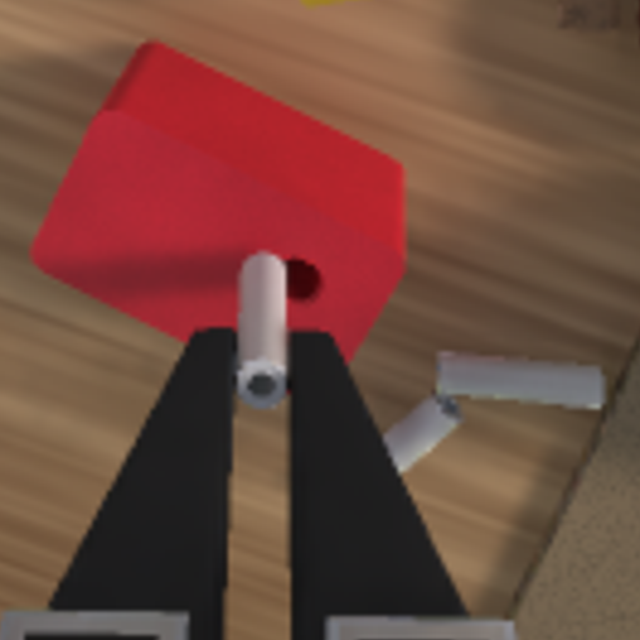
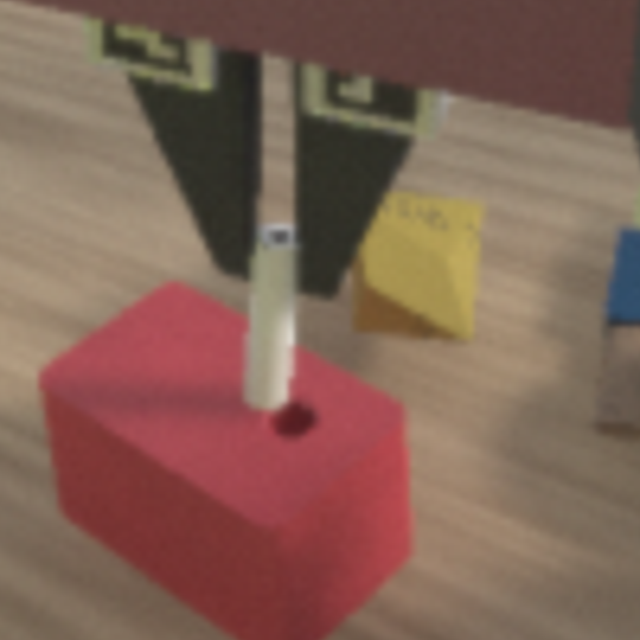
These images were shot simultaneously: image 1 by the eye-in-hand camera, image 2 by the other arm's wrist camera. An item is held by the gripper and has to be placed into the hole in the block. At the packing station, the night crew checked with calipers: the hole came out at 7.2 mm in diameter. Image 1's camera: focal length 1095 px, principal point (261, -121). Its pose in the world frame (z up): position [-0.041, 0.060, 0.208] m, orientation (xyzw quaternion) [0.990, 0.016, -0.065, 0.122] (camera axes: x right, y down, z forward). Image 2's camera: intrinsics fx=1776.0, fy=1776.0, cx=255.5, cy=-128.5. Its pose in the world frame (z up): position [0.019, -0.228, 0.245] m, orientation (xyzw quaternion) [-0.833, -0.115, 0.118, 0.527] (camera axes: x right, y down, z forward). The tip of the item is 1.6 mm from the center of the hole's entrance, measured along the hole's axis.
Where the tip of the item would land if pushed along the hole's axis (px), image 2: (266, 403)
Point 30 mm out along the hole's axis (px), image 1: (270, 426)
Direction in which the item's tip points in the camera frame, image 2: [-0.07, 0.93, 0.36]
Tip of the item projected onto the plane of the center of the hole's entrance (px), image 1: (264, 267)
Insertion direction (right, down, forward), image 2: [0.08, 0.91, 0.42]
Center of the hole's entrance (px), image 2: (292, 417)
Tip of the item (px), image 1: (263, 274)
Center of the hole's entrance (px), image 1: (295, 282)
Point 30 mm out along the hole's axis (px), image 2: (277, 249)
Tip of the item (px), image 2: (265, 394)

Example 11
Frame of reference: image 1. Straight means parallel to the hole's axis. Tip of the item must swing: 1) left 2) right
2

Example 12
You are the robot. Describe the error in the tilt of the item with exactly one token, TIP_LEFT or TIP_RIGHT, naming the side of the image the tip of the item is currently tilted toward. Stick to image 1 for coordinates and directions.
TIP_LEFT
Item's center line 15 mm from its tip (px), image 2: (273, 309)

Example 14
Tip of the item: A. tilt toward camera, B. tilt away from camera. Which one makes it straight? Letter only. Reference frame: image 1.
A
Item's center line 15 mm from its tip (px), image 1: (262, 329)
